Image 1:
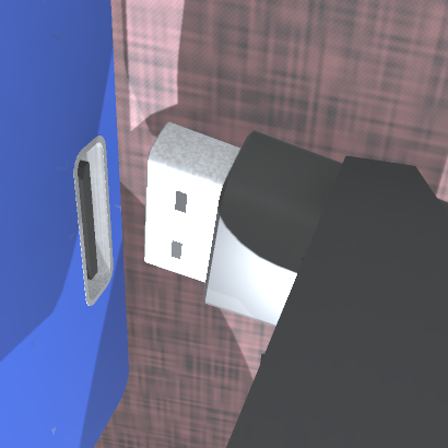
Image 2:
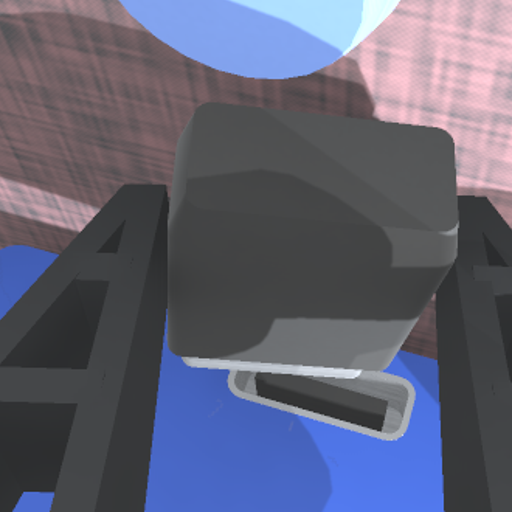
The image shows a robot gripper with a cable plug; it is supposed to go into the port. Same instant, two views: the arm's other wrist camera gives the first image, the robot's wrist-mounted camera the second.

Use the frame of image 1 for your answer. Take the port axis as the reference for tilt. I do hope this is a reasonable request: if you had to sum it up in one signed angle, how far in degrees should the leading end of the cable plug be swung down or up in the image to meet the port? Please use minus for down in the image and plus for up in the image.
-7°

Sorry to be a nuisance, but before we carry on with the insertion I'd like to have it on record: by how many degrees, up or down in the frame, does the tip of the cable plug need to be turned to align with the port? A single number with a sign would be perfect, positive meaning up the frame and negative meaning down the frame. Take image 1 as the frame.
-7°

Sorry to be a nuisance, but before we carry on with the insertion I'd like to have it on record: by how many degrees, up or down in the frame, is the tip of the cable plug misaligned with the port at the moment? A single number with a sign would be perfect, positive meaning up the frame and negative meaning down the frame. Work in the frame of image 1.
+7°

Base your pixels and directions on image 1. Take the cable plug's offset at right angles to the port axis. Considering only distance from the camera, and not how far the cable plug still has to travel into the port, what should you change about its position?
Move it farther from the camera

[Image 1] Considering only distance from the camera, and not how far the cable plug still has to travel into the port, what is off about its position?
It is too close to the camera

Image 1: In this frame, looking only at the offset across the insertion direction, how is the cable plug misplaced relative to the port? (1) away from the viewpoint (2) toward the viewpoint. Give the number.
2

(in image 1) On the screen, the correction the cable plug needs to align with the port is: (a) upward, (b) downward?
(b) downward

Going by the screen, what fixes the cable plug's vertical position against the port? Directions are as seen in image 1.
Bring it lower

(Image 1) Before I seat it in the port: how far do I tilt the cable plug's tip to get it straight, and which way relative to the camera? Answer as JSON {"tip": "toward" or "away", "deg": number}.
{"tip": "away", "deg": 5}

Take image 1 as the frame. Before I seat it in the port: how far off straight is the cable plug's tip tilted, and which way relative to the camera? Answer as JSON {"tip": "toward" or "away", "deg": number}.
{"tip": "toward", "deg": 5}

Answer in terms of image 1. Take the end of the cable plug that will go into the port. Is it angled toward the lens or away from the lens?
Toward the lens
